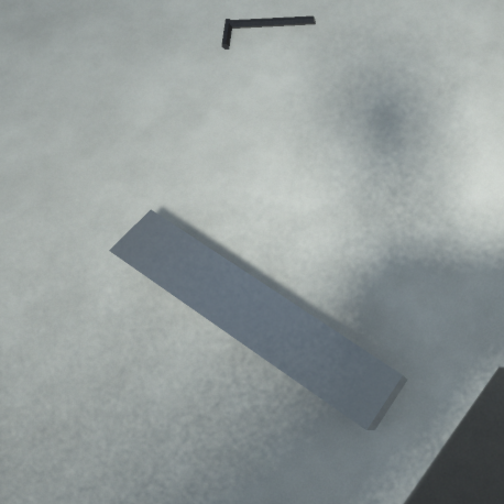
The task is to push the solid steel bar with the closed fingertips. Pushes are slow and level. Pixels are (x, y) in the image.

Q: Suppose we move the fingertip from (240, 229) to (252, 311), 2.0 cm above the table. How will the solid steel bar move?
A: It slides, and turns counterclockwise by about 15° (seen from above).
